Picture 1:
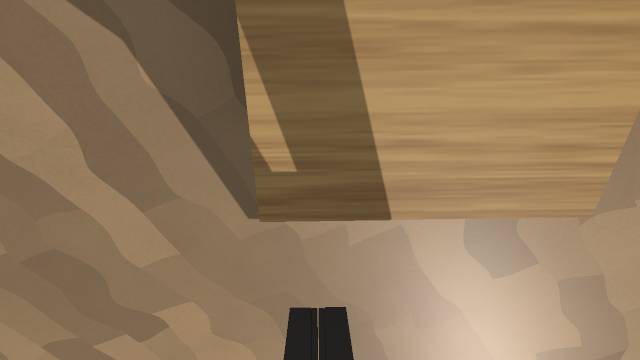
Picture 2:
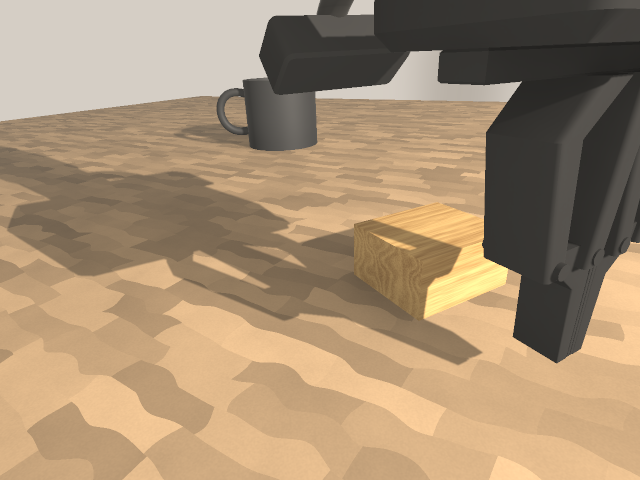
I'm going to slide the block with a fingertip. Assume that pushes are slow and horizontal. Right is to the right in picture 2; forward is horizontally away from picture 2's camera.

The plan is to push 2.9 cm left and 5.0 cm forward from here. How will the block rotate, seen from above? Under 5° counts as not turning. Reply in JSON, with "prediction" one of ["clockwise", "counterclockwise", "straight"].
{"prediction": "clockwise"}
